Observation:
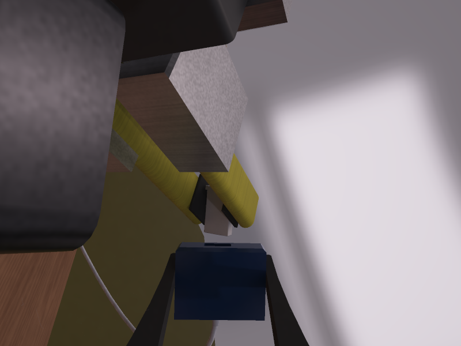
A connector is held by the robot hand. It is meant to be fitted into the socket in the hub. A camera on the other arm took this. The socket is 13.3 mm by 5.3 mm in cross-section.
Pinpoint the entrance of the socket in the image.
(217,244)

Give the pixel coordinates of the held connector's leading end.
(217,233)

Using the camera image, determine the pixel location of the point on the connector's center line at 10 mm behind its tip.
(219,213)

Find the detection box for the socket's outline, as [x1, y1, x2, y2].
[203, 243, 231, 246]

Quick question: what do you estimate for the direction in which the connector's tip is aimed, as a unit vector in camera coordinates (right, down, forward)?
[-0.08, 1.00, 0.02]

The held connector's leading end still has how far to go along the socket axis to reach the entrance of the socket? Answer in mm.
6.1 mm

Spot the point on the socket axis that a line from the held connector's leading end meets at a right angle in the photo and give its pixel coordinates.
(217,232)

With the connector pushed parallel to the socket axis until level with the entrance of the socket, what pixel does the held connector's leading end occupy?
(217,246)

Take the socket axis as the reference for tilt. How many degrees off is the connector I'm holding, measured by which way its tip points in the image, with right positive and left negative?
-3°

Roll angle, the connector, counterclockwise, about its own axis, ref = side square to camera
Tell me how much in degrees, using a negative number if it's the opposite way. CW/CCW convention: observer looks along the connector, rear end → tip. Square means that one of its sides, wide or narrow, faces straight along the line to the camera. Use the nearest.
-25

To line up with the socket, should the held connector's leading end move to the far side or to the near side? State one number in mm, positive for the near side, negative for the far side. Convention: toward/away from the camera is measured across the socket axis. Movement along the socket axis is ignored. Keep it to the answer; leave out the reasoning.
-2.9

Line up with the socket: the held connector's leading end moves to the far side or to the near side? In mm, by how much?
2.9 mm to the far side

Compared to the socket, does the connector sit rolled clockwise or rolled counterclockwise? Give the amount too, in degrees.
25° clockwise

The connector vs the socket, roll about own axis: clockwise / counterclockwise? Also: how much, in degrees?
25° clockwise
